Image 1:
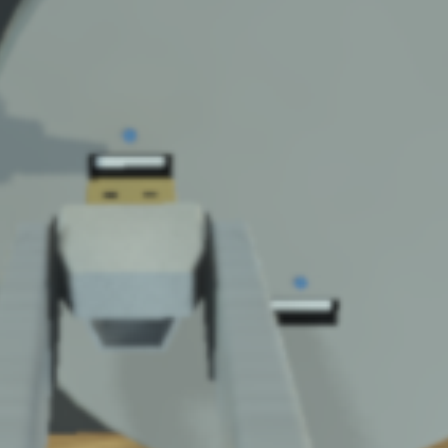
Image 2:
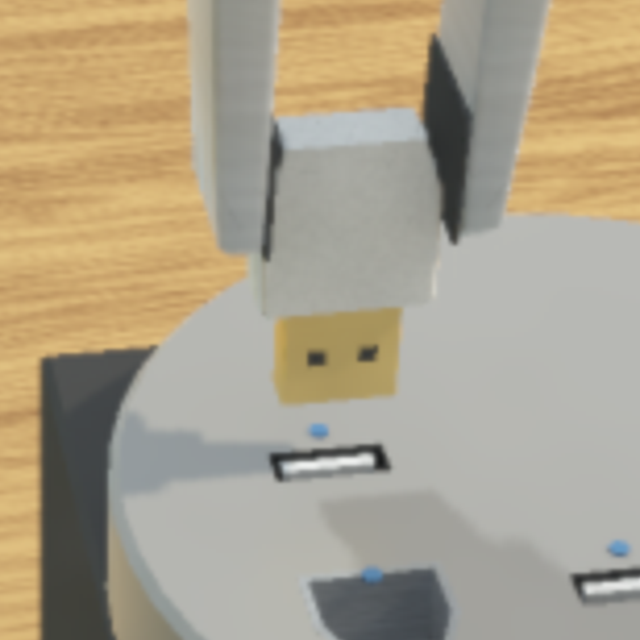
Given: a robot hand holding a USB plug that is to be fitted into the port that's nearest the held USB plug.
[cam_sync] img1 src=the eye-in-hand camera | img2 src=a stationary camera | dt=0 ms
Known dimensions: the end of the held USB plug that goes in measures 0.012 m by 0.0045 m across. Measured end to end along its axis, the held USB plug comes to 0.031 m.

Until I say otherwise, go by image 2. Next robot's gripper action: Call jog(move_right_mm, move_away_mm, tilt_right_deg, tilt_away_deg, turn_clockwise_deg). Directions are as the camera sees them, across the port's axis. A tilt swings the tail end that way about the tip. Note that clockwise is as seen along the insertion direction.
jog(0.0, 0.0, 0, 0, 0)
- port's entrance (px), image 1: [130, 169]
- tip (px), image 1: [130, 194]
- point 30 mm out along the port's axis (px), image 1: [131, 257]
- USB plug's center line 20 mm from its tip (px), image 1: [131, 255]
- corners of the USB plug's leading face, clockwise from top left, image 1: [86, 179], [174, 178], [174, 208], [87, 209]
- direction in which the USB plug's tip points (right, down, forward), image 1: [-0.01, -0.48, 0.88]
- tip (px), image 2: [334, 389]
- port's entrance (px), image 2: [329, 462]
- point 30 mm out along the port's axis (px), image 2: [344, 217]
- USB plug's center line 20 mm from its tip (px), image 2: [343, 224]
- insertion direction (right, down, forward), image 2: [-0.03, 0.88, 0.48]
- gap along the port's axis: 9.3 mm
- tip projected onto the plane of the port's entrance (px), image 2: [330, 462]
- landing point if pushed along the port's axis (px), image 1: [130, 169]
